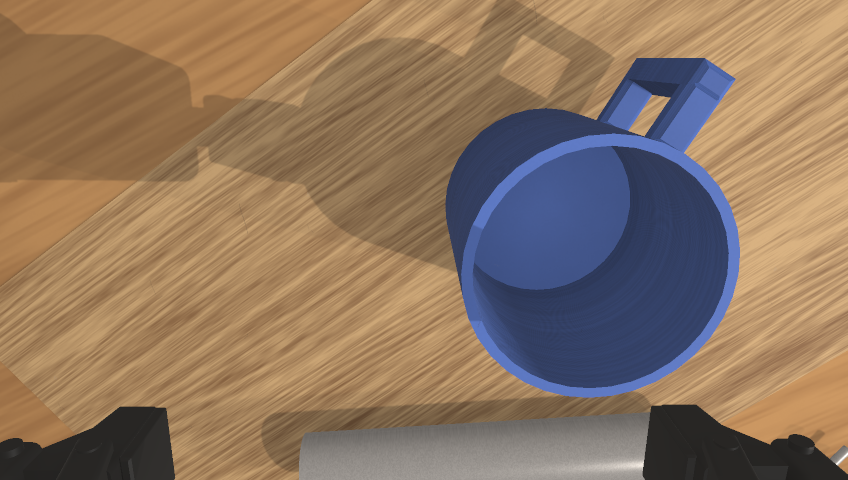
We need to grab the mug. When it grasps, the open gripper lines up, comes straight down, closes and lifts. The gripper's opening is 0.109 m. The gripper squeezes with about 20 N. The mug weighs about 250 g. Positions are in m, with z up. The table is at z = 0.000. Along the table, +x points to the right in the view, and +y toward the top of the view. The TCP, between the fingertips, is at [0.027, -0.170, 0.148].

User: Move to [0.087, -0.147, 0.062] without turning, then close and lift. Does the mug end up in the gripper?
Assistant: Yes.

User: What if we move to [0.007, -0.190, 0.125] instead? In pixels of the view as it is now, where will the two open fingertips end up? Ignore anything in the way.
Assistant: [137, 457] and [534, 455]

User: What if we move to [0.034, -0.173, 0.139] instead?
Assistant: [215, 433] and [659, 431]

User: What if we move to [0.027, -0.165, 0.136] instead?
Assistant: [187, 396] and [630, 395]

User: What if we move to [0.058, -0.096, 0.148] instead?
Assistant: [286, 115] and [838, 118]

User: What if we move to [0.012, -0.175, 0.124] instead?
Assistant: [149, 407] and [554, 405]

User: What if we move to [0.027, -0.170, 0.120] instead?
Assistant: [209, 382] and [609, 380]

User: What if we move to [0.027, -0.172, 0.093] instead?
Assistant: [238, 344] and [581, 343]
